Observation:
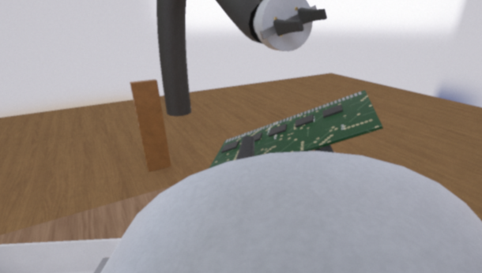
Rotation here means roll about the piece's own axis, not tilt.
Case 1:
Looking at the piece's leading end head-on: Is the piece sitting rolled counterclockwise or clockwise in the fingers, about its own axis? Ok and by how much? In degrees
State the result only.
26 degrees clockwise

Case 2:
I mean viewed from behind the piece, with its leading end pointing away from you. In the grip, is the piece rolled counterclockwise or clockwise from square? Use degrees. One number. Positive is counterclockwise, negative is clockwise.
26

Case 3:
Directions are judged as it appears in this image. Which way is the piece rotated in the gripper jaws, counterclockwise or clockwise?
counterclockwise
